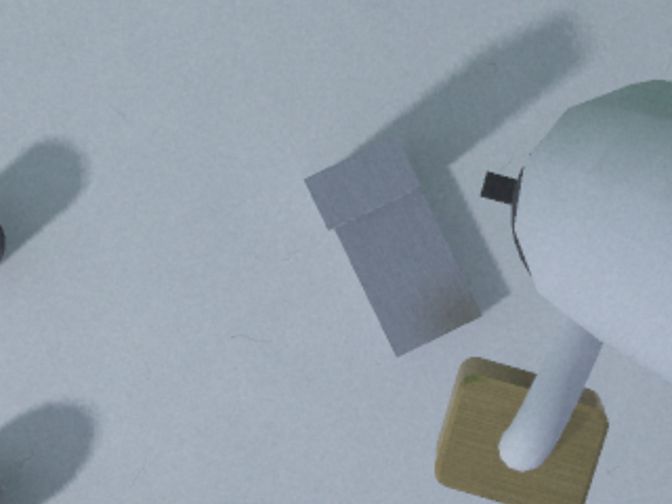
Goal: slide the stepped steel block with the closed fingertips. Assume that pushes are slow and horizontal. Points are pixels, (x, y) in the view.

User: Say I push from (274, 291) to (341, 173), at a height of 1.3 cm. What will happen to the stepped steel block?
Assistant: It slides, and turns clockwise by about 35° (seen from above).

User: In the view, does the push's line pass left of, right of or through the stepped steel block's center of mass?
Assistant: Left of it

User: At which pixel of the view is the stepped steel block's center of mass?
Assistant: (379, 213)

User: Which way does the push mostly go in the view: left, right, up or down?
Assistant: up
